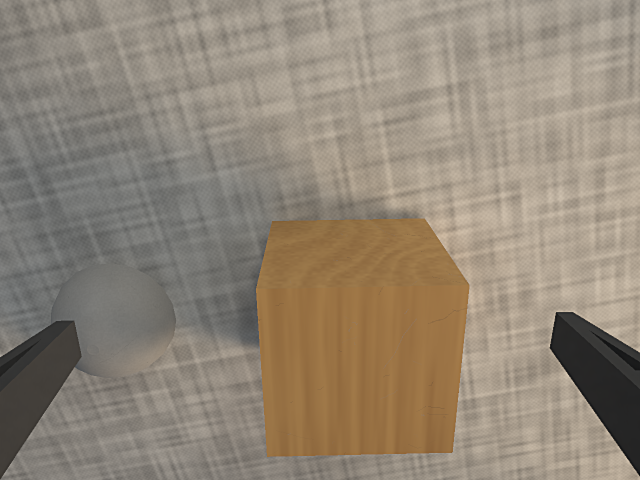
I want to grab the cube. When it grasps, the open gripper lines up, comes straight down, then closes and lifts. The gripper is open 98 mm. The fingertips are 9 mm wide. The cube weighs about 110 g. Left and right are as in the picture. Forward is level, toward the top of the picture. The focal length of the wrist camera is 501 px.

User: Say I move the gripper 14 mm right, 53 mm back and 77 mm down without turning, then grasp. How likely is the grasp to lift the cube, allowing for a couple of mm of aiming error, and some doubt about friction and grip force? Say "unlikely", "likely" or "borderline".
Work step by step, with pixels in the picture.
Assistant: Open fingertips: [223, 351] and [476, 346]
Their height above the table: 12 mm
Way in: clear.
The fingers overlap it by 45 mm from their tips.
Width at the pads: 56 mm
Once gripped, the pads press on it head-on.
Weight: about 110 g
Center of mass: [353, 325], 20 mm horizontally from the middle of where it's gripped
The pads can hold that.
Answer: likely

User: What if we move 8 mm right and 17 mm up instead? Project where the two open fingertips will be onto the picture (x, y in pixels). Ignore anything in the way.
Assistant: [81, 389] and [638, 379]

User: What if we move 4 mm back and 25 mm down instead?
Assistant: [122, 298] and [507, 292]
